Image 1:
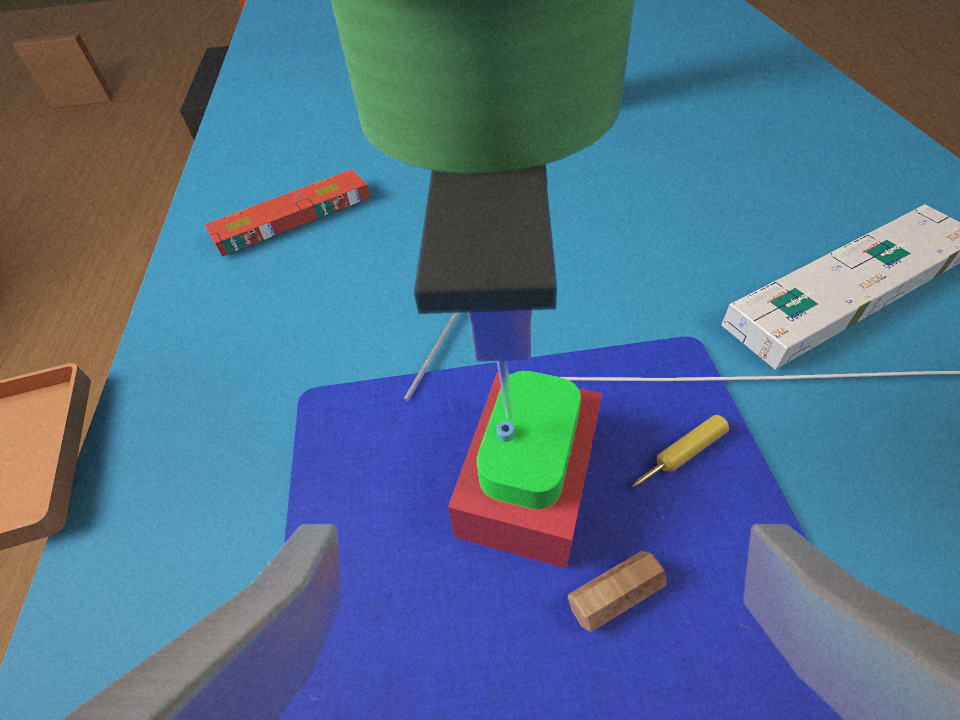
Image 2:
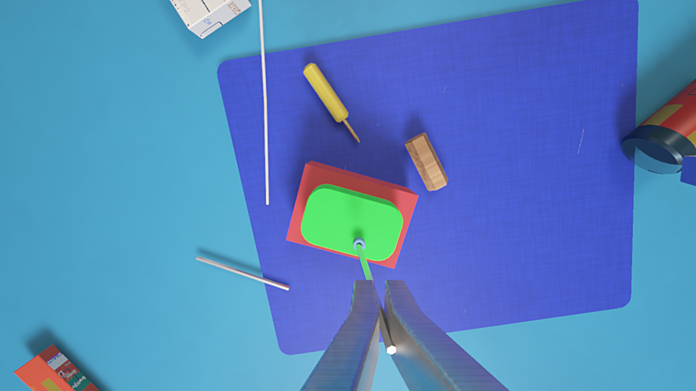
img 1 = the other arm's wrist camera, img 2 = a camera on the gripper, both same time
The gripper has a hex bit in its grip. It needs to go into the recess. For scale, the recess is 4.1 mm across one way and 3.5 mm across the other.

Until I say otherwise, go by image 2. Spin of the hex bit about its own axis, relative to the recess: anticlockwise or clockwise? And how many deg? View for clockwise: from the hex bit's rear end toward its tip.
Can't tell exactly from this view: somewhere between 5 deg anticlockwise and 38 deg anticlockwise. I'd look again from closer, or from another side.
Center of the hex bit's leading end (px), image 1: (510, 416)
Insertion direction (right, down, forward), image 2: [0.00, -0.18, 0.98]
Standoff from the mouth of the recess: 8 mm
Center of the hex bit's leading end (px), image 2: (358, 246)
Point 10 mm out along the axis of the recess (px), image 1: (505, 415)
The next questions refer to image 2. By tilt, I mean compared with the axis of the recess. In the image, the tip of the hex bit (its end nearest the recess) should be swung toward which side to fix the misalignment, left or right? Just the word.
right
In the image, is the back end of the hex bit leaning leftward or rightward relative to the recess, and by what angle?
Rightward, 5°
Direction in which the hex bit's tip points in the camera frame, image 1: [0.12, 0.56, 0.82]
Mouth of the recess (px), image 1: (505, 427)
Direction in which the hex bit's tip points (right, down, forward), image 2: [-0.10, -0.25, 0.96]
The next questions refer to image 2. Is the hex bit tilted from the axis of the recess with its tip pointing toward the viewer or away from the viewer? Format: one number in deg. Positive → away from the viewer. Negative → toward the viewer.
-4
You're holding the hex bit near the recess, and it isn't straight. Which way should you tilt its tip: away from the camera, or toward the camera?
away
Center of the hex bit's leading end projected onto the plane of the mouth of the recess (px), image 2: (357, 242)
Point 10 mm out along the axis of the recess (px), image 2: (359, 251)
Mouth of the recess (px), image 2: (359, 245)
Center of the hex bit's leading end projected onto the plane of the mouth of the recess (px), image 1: (510, 426)
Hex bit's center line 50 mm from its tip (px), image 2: (374, 294)
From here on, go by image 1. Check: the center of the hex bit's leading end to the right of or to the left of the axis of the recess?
Right
